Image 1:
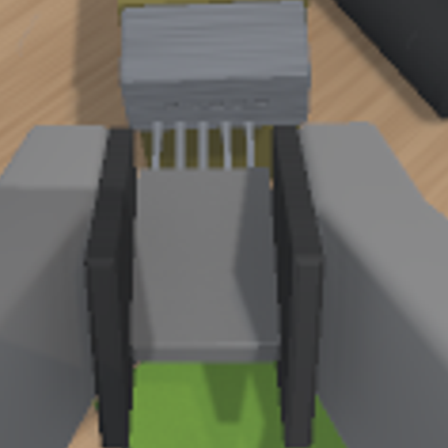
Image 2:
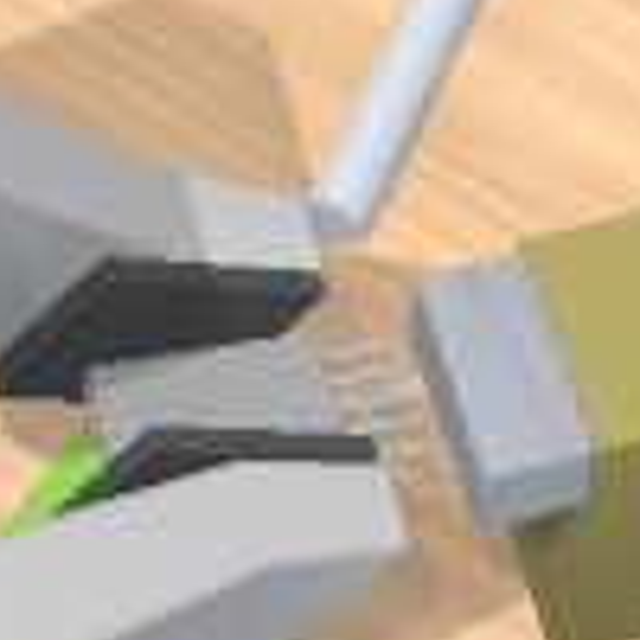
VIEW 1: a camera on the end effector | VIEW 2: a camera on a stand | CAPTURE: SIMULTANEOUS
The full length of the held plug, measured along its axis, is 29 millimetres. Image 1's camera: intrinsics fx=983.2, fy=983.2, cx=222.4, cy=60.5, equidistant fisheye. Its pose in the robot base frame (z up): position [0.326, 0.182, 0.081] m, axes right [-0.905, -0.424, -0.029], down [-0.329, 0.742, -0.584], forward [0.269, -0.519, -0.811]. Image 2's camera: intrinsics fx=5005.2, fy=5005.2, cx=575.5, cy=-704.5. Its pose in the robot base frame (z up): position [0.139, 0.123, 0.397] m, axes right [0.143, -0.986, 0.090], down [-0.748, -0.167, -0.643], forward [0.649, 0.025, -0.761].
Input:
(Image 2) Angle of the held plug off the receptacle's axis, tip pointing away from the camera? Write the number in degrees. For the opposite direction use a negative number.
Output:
10
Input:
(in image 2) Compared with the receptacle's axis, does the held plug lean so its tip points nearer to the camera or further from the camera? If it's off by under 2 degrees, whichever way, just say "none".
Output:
further
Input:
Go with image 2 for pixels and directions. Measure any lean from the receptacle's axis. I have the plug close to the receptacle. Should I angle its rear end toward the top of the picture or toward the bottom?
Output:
Bottom
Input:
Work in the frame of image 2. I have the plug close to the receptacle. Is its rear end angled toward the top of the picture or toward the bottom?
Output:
Top
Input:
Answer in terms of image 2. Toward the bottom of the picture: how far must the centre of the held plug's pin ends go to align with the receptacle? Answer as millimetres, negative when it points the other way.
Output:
1.4
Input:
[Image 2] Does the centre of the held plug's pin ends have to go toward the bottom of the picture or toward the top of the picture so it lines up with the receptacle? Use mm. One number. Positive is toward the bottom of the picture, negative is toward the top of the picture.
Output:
1.4
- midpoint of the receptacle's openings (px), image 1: [216, 104]
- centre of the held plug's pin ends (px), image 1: [203, 124]
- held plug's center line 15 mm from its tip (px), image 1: [204, 232]
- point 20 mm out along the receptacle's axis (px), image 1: [222, 267]
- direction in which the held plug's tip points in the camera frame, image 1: [-0.02, -0.69, 0.73]
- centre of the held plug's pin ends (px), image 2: [412, 396]
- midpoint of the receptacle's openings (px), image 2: [444, 404]
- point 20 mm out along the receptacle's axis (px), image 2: [230, 460]
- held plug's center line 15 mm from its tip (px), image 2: [256, 421]
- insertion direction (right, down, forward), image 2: [0.94, -0.19, 0.27]
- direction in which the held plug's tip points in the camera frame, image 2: [0.91, -0.06, 0.41]
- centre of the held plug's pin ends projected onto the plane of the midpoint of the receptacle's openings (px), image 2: [438, 389]
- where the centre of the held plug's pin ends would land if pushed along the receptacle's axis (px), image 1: [202, 105]
